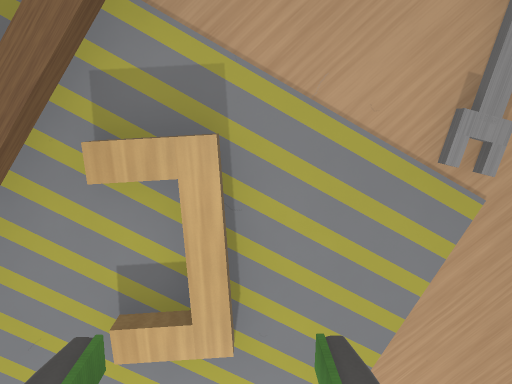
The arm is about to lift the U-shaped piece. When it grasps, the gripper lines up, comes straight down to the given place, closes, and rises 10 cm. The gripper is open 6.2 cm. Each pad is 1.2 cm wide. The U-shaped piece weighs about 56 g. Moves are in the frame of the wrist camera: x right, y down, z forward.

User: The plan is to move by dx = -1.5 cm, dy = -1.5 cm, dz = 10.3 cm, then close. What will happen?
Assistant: It's held firmly, and lifts cleanly.

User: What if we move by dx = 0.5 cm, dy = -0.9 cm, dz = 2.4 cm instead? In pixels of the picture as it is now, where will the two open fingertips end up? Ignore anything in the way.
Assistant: (146, 298) and (317, 298)

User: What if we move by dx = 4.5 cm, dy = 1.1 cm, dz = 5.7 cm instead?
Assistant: (256, 321) and (392, 321)

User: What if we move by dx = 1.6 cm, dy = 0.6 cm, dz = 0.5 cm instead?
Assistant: (162, 364) and (362, 363)
